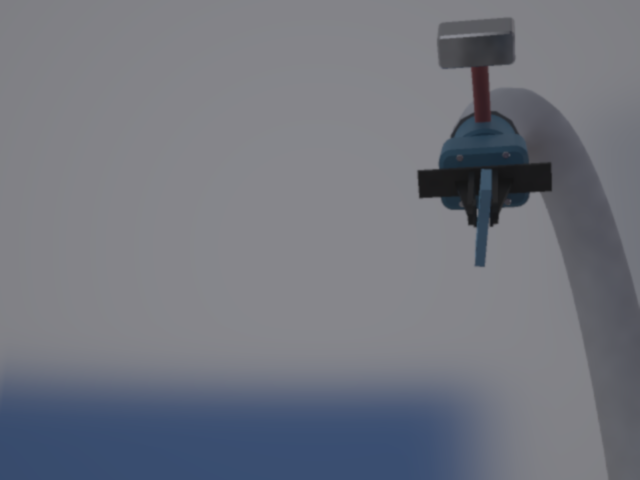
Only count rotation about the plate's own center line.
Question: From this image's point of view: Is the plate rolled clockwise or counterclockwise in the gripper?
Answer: Clockwise
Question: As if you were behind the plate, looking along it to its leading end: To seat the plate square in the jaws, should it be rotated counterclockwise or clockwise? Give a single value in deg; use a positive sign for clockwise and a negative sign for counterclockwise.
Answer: 7
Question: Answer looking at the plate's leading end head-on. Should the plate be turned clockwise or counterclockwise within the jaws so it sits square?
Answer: Counterclockwise
